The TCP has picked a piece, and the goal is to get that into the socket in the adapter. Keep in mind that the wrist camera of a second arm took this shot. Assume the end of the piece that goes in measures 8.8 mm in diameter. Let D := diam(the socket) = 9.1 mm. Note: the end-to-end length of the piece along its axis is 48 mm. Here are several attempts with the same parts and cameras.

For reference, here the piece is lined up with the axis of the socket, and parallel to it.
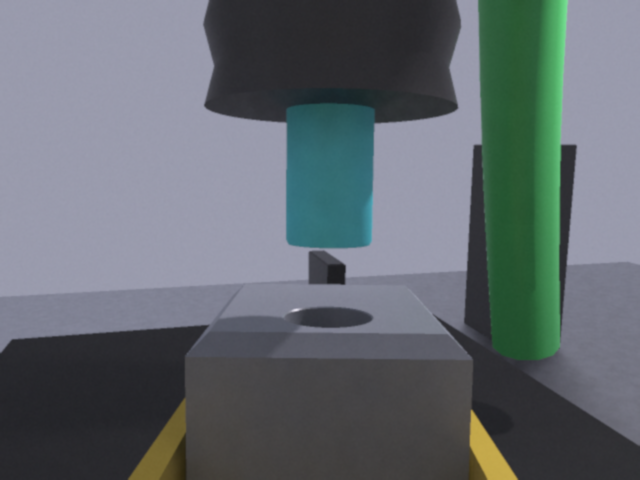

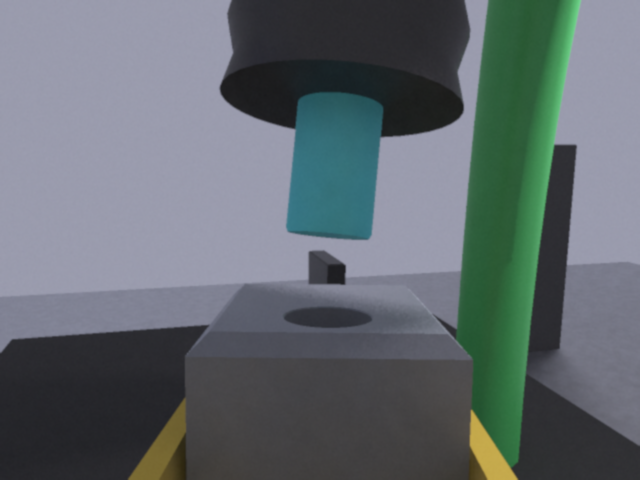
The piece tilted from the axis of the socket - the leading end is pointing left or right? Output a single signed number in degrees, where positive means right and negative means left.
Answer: -4.6

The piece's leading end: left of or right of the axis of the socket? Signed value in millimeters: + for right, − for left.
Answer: -0.1
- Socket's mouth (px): (327, 316)
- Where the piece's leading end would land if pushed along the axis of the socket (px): (327, 316)

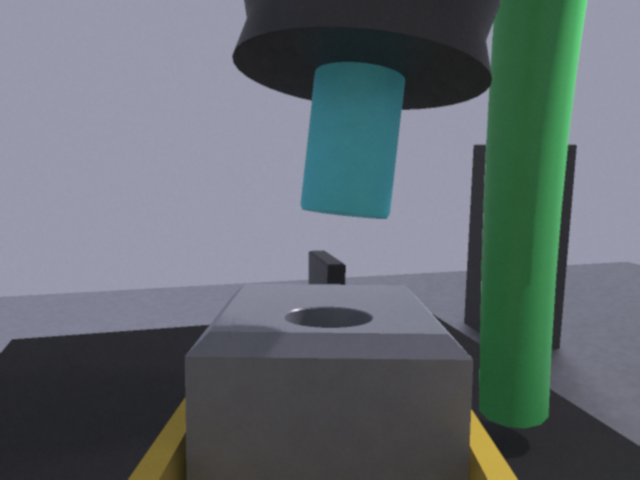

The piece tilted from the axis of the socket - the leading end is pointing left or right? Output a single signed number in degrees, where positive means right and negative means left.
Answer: -5.6

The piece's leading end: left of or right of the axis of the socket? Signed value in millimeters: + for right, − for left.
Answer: 1.5
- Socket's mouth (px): (327, 316)
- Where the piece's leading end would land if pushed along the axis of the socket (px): (342, 321)

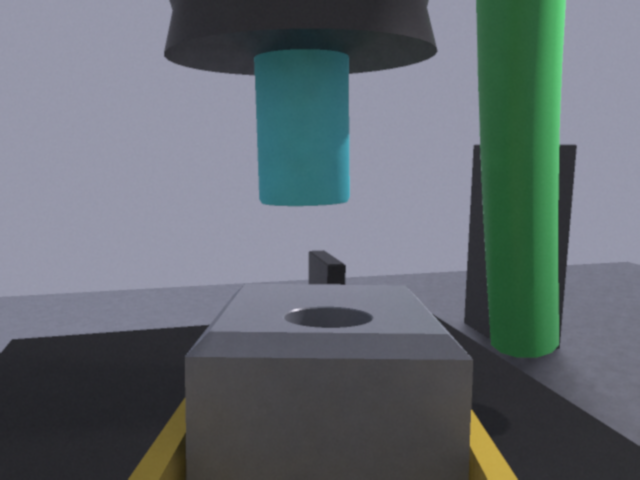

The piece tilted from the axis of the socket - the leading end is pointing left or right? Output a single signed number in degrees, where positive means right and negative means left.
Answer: 1.6

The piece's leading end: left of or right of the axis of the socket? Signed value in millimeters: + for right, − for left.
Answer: -2.5
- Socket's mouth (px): (327, 316)
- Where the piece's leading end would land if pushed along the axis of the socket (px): (303, 321)

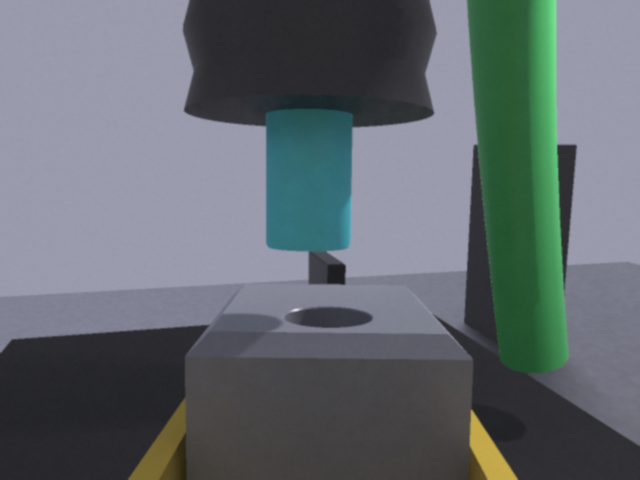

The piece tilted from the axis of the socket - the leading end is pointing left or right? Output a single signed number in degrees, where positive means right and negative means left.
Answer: 0.0

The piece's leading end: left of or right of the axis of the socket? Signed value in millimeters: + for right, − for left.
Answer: -2.1
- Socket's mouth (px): (327, 316)
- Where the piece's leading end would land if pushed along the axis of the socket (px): (307, 314)

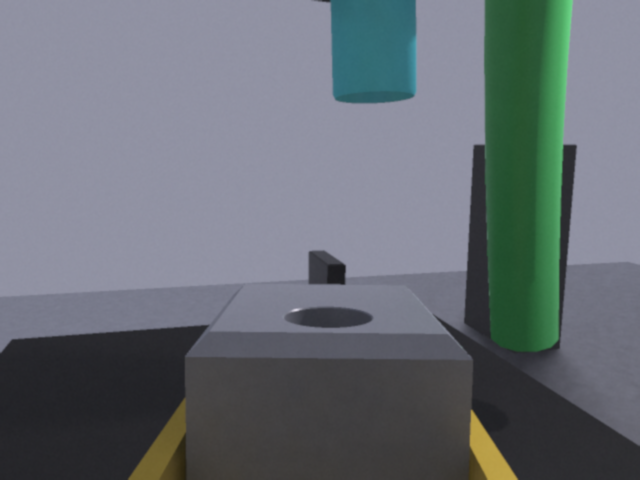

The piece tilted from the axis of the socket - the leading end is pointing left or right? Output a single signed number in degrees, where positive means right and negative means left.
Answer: 2.1

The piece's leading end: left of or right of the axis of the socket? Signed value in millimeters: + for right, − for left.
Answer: 4.5
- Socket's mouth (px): (327, 316)
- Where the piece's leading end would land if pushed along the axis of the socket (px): (370, 309)

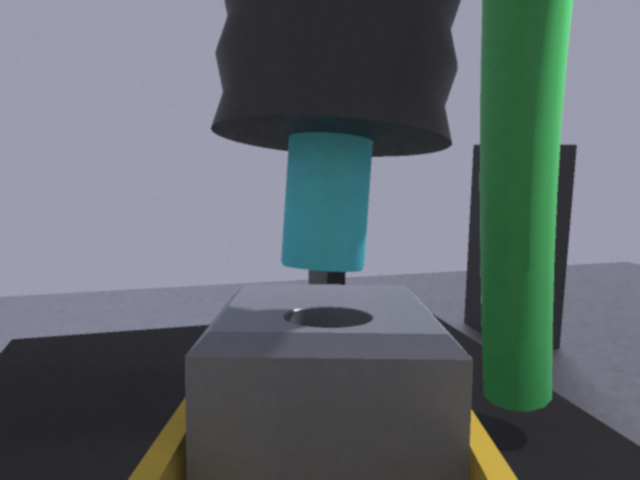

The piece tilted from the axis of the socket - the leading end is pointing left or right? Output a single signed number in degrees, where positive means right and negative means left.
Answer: -3.1

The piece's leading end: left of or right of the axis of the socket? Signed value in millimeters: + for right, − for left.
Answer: -0.6
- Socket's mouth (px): (327, 316)
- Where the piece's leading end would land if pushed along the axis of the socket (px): (321, 313)

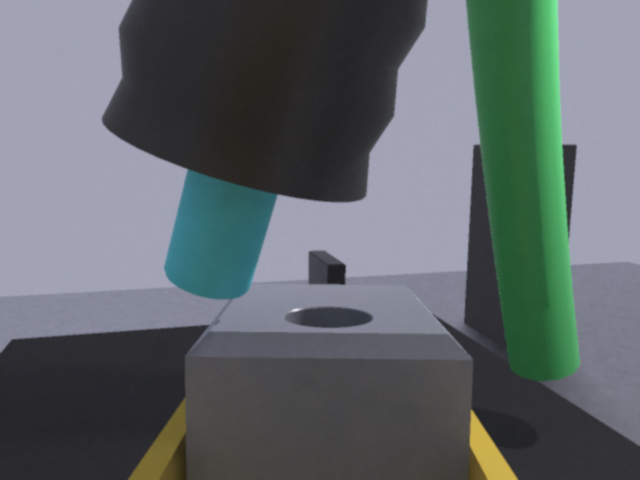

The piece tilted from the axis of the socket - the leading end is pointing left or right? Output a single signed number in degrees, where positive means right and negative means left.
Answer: -15.6

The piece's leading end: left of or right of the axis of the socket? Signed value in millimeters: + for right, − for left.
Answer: -12.4
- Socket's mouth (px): (327, 316)
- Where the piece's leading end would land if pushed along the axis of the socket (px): (207, 317)
